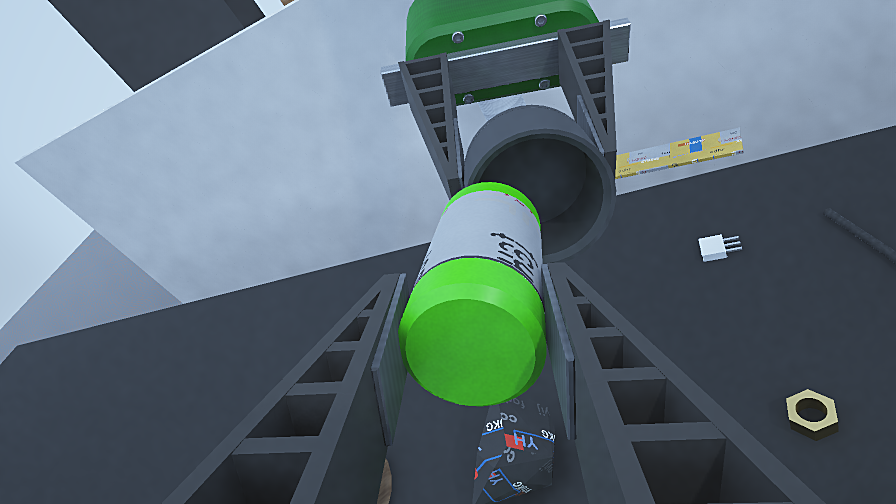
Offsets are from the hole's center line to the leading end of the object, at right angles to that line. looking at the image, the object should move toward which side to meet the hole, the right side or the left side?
the right side
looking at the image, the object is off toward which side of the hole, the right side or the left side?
the left side
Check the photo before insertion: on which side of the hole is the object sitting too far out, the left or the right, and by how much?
The left, 14.9 mm
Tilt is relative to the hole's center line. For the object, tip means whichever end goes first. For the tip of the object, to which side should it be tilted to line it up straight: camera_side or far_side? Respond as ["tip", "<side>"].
["tip", "camera_side"]
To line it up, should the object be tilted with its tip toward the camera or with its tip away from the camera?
Tilt it 3.2° with its tip toward the camera.
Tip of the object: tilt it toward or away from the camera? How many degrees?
Toward, 3.2°
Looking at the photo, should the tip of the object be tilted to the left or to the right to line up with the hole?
To the left.
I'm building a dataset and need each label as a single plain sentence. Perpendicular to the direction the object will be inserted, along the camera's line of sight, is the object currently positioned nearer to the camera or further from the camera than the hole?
It is positioned further from the camera.
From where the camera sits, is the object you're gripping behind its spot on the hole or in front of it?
Behind
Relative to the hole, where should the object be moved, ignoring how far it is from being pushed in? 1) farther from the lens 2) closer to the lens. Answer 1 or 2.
2
